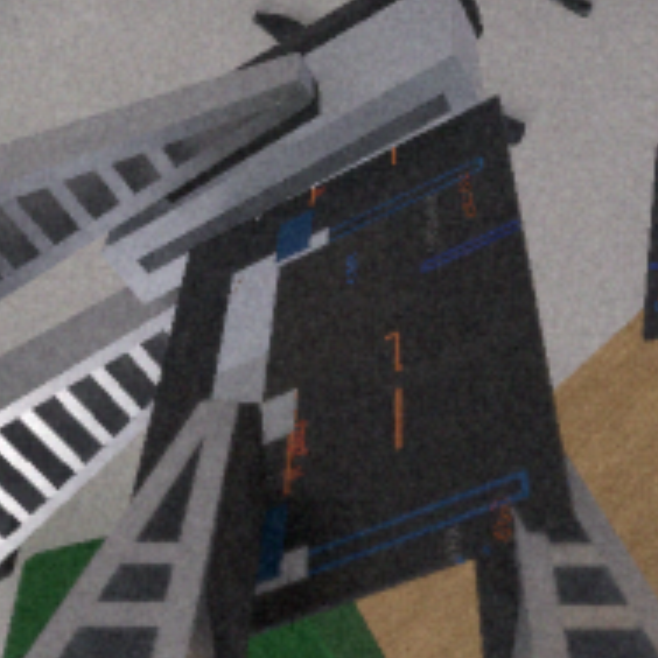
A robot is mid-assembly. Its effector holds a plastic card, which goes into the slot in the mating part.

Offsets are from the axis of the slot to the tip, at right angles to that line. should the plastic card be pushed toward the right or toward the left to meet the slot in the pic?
toward the left
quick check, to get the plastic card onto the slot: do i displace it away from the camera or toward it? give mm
away from the camera, 3.7 mm
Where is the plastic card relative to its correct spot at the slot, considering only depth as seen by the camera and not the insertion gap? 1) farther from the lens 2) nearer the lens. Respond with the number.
2
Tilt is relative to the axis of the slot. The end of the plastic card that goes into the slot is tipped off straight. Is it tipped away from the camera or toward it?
toward
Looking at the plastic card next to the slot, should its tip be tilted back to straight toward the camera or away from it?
Its tip should be tilted back away from the camera.
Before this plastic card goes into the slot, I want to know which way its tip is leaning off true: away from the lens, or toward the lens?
Toward the lens
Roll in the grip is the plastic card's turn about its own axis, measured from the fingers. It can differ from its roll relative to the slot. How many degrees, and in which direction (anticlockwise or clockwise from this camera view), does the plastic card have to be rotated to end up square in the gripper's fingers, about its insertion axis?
28.3°, clockwise
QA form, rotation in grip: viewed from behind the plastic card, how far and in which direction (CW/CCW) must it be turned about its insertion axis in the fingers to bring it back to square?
28.3° CW
